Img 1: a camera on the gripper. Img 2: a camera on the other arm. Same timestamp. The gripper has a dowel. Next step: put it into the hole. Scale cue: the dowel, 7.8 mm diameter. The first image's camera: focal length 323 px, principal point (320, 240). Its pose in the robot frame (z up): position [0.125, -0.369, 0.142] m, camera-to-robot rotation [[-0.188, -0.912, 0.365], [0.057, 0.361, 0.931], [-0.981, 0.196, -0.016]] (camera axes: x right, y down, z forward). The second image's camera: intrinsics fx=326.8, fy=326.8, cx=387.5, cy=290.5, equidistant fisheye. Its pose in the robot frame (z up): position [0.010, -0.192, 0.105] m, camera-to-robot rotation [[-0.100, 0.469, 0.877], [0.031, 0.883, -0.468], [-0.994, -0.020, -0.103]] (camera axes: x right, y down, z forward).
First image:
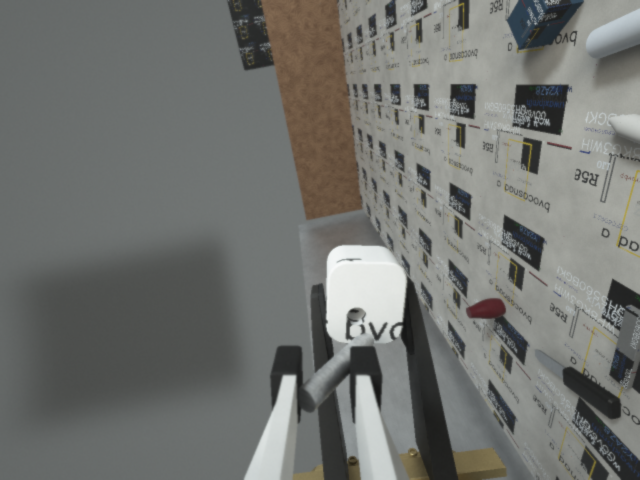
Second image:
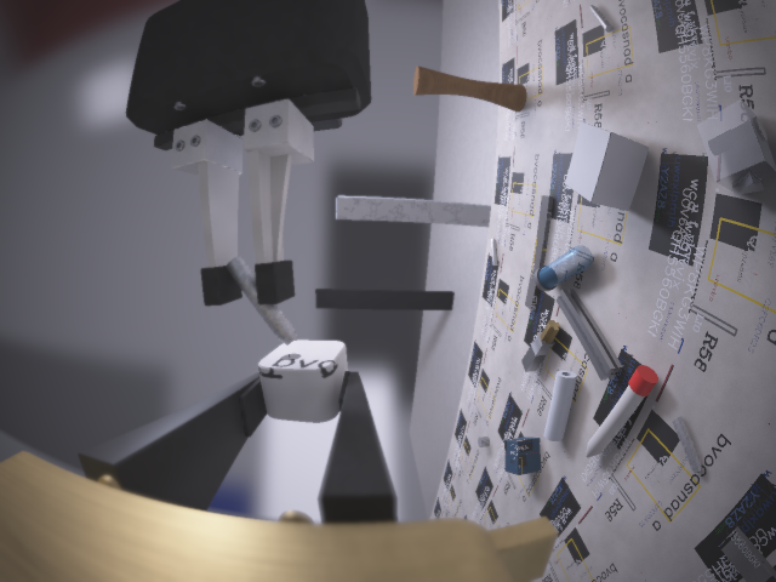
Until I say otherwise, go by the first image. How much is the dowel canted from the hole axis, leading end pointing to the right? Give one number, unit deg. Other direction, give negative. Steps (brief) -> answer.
Leading end at (367, 339)
30 mm back along its center line: (324, 381)
If it were straight, that would be at (380, 394)
The difference has a component of 53.1 px to the left
At about 3.15 px/mm, that's 53.1 / 3.15 = 16.9 mm
Its rear end leans asin(16.9 / 30) = 34° that way, so its leading end points to the right
Final answer: 34
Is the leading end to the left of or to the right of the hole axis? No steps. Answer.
Right
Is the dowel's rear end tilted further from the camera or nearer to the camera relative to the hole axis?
Nearer
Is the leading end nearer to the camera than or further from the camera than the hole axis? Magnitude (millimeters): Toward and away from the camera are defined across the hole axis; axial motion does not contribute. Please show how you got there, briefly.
The first image: leading end at (367, 339), hole at (356, 316)
The second image: leading end at (292, 341), hole at (291, 356)
Let g be the gap along the axis, d the offset away from the first image's camera, and s the offset to the right in the first image
s ≈ 2.4 mm
In the first image it looks 9.6 mm out along the axis: 0.49 g + 0.87 d - 0.02 s = 9.6
In the second image it looks 6.0 mm out along the axis: 0.95 g - 0.32 d - 0.06 s = 6.0
Solving: g = 8.6 mm, d = 6.3 mm
Final answer: 6.3 mm further
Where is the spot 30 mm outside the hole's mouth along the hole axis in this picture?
(365, 361)
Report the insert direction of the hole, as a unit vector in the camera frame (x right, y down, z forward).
[0.01, -0.27, 0.96]
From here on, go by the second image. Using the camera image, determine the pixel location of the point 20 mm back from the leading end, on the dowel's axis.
(262, 301)
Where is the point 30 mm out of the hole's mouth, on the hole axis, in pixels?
(283, 286)
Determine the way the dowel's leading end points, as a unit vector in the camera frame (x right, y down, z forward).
[0.61, 0.79, 0.07]
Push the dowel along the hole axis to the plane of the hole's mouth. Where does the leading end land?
(295, 361)
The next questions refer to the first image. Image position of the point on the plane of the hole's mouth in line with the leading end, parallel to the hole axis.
(365, 328)
